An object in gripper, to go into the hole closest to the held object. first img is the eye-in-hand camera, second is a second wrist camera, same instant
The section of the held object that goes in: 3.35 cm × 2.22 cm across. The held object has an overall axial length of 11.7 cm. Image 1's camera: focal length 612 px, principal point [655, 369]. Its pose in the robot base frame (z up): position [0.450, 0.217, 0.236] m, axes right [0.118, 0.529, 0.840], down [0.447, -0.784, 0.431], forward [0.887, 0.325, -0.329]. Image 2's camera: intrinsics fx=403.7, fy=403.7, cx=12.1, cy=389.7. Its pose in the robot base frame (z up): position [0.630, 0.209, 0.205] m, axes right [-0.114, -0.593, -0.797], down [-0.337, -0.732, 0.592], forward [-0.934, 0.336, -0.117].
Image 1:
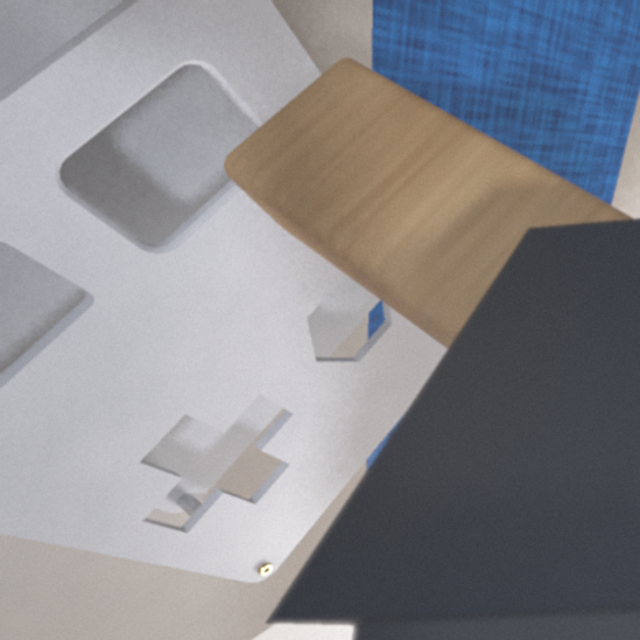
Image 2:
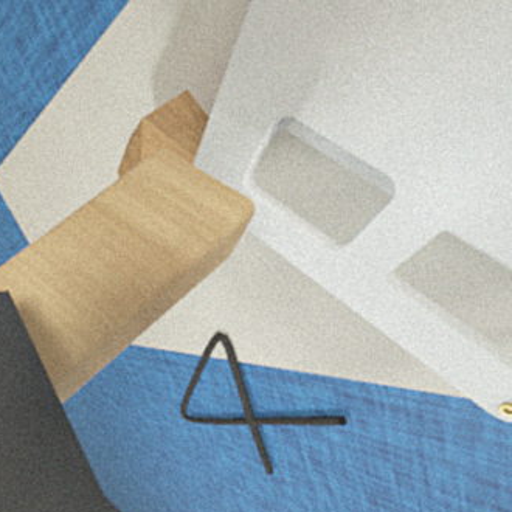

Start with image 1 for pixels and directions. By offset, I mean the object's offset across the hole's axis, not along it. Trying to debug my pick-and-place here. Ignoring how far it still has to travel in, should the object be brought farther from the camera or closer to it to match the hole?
Closer
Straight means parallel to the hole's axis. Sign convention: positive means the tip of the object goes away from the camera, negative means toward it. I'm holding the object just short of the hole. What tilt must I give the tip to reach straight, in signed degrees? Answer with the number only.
1.6
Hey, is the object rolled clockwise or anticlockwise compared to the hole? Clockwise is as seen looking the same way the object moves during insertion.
anticlockwise
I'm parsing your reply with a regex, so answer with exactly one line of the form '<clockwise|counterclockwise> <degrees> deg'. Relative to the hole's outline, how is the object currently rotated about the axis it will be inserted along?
counterclockwise 1.7 deg
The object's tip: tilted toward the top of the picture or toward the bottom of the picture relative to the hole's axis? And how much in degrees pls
up, 5.6 degrees
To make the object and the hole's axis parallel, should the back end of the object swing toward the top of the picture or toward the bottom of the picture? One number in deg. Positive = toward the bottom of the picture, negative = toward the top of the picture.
-5.6
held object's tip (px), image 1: [320, 148]
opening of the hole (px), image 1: [178, 160]
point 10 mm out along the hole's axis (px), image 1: [207, 176]
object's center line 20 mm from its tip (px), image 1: [385, 190]
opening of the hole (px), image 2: [308, 186]
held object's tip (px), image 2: [192, 206]
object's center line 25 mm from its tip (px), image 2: [132, 254]
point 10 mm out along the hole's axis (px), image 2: [283, 205]
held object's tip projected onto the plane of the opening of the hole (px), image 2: [261, 156]
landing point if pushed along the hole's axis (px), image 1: [236, 108]
